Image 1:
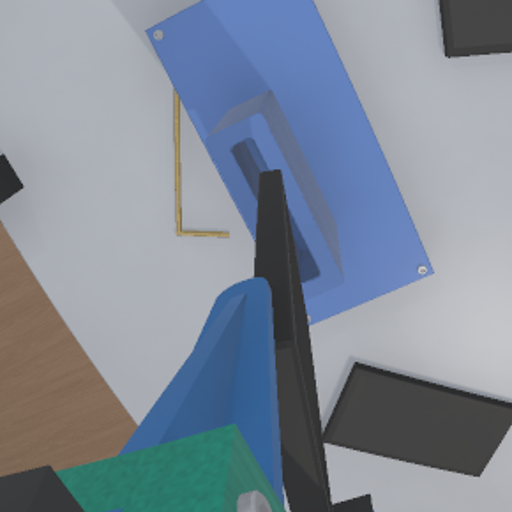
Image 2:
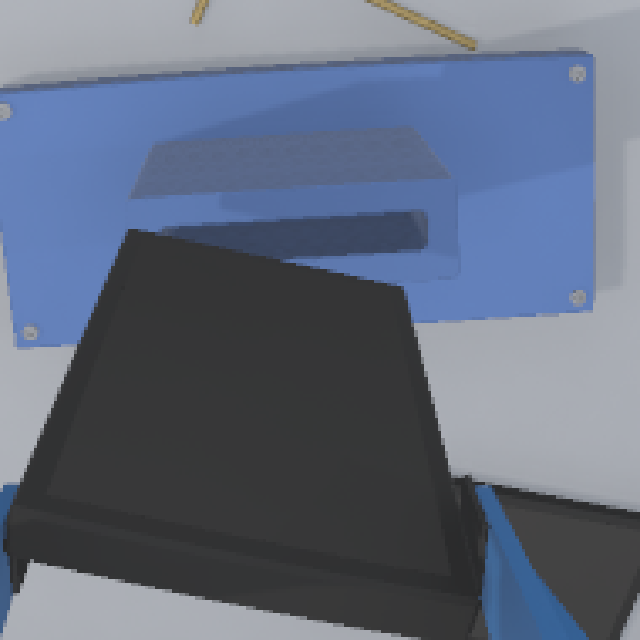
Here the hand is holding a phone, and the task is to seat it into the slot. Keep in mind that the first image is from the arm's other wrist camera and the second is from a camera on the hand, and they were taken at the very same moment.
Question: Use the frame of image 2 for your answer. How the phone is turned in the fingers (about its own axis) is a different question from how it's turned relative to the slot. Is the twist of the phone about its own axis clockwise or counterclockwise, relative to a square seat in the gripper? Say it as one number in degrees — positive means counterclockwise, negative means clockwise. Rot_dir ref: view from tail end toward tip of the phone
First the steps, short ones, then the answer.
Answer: Across its tip, its midline runs from [128, 243] to [397, 301]
Square in the fingers, that would run from [126, 271] to [401, 274]
So it's rolled about 12° clockwise
=> -12

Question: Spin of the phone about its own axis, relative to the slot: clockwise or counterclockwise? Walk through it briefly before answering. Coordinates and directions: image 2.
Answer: Across its tip, its midline runs from [128, 243] to [397, 301]
Matched to the slot, that would run from [127, 280] to [401, 265]
So it's rolled about 16° clockwise
=> Clockwise

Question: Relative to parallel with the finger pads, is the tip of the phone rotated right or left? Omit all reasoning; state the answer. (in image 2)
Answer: Right

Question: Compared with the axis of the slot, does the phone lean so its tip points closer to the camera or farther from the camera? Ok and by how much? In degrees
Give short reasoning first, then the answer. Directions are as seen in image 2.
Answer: Tip at [263, 272]
50 mm back along its center line: [257, 366]
If it were straight, that would be at [265, 353]
The difference has a component of 12.7 px farther from the camera
At about 5.25 px/mm, that's 12.7 / 5.25 = 2.4 mm
Its tail end leans asin(2.4 / 50) = 3° that way, so its tip points closer to the camera
=> 3° closer

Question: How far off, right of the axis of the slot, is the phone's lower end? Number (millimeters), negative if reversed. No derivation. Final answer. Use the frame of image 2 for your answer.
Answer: -7.5

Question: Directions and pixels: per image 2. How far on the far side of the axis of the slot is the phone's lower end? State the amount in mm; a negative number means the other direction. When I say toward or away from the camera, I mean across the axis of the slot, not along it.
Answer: 0.5

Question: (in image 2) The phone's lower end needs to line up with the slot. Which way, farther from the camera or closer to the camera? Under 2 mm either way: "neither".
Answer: neither

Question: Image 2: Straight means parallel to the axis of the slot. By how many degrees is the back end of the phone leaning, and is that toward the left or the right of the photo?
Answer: 2°, toward the left.

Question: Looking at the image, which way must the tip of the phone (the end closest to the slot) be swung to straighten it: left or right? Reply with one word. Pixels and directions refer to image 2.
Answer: left
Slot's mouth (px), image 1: [276, 213]
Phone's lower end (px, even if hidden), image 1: [284, 251]
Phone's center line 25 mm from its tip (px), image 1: [286, 279]
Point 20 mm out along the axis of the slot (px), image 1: [274, 230]
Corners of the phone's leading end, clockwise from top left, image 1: [261, 173], [278, 170], [305, 321], [290, 323]
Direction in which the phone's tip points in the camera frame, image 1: [-0.07, -0.38, 0.92]
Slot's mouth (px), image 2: [294, 239]
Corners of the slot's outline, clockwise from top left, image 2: [158, 228], [427, 210], [428, 250], [162, 267]
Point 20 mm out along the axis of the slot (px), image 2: [297, 262]
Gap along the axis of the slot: 23.8 mm
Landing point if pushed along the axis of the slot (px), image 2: [262, 244]
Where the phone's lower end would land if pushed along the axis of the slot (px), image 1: [286, 229]
